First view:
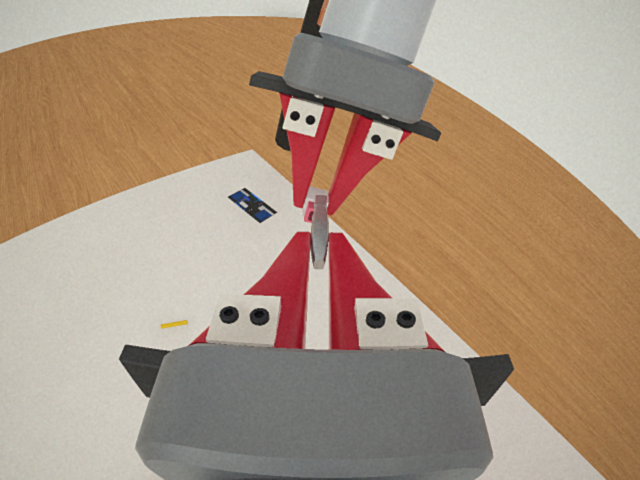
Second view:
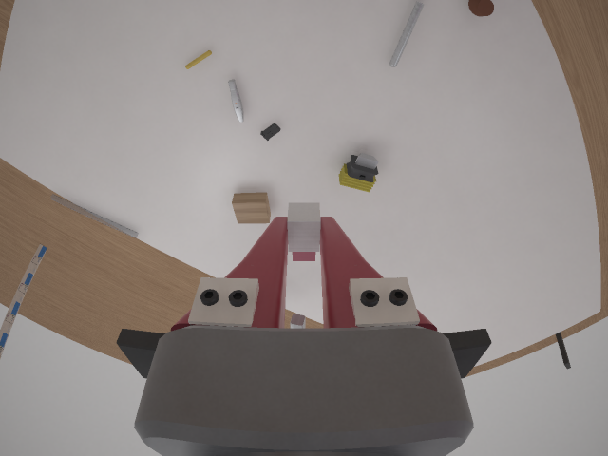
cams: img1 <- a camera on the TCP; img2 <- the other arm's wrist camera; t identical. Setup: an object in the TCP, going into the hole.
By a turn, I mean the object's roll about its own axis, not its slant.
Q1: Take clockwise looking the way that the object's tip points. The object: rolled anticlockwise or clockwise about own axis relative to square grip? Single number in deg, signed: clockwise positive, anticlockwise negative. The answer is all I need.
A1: 2.5

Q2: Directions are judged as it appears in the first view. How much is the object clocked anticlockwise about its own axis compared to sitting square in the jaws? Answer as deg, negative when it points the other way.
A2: -2.5

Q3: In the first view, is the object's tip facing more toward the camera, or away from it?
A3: away
